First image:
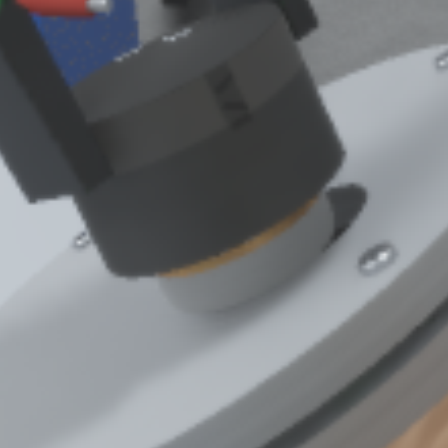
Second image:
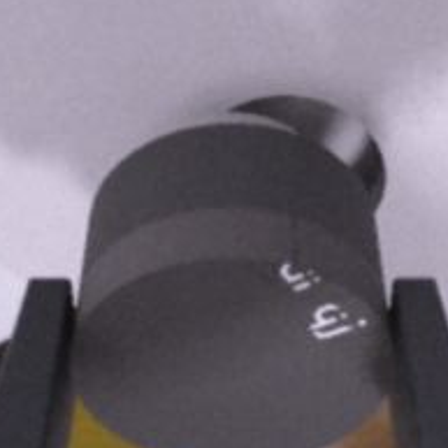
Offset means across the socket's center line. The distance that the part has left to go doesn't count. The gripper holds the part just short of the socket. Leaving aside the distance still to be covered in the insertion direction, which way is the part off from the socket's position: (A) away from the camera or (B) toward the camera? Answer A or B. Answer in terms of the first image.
B
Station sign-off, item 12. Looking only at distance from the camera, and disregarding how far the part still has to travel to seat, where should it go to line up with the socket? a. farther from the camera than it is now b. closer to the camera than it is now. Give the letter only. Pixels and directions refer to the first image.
a
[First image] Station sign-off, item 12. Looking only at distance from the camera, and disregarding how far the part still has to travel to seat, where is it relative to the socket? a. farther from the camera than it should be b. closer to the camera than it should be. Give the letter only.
b
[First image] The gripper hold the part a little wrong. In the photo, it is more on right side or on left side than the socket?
Left side
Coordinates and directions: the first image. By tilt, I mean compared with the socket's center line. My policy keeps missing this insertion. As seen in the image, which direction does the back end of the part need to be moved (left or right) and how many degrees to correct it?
Left, 7 degrees
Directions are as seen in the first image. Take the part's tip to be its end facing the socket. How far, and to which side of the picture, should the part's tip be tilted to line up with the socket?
7° to the right
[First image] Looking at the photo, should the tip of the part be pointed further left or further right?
It should be pointed further right.
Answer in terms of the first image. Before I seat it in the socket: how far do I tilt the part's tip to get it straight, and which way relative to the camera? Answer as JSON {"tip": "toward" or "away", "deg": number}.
{"tip": "toward", "deg": 2}
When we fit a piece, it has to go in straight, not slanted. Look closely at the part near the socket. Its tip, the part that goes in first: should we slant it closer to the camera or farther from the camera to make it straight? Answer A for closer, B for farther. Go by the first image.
A
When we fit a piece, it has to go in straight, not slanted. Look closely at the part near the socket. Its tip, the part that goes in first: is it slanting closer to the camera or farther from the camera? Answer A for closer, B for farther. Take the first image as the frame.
B
